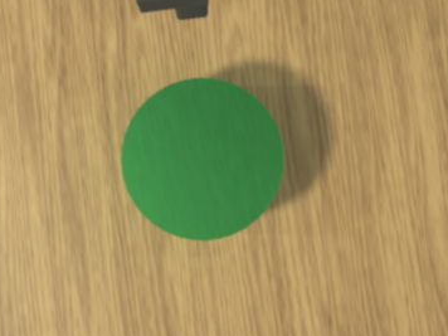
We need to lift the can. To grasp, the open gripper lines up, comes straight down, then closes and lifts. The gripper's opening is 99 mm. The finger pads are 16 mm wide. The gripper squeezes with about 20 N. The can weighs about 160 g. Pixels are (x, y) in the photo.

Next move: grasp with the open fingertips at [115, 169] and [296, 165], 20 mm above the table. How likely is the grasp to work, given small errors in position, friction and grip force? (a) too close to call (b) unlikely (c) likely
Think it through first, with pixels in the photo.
Way in: clear.
The fingers overlap it by 15 mm from their tips.
Width at the pads: 84 mm
Once gripped, the pads press on it head-on.
Weight: about 160 g
Center of mass: [202, 158], 5 mm horizontally from the middle of where it's gripped
The pads can hold that.
Answer: c
